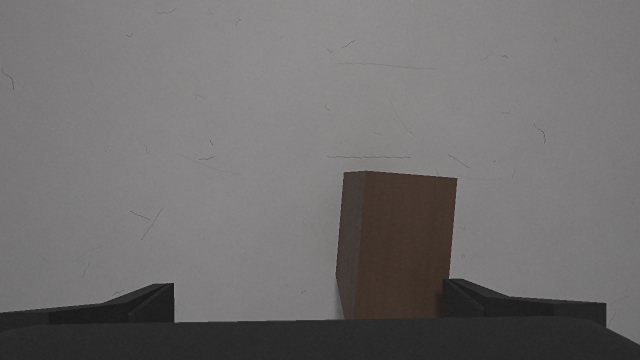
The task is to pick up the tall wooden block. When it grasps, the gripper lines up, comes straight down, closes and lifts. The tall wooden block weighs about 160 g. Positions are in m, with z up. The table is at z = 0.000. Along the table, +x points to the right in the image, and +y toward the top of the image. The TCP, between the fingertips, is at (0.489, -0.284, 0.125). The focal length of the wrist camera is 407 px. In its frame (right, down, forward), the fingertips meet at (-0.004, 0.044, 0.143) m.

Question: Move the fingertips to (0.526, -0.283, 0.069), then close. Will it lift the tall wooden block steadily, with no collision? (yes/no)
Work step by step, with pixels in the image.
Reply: Open fingertips: (289, 268) and (481, 265)
Their height above the table: 0.069 m
Way in: clear.
The fingers overlap it by 0.048 m from their tips.
Width at the pads: 0.034 m
Once gripped, the pads press on it head-on.
Weight: about 160 g
Center of mass: (379, 240), 0.011 m horizontally from the middle of where it's gripped
The pads can hold that.
Answer: yes

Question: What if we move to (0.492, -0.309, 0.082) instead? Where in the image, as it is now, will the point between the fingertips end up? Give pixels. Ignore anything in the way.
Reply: (315, 328)
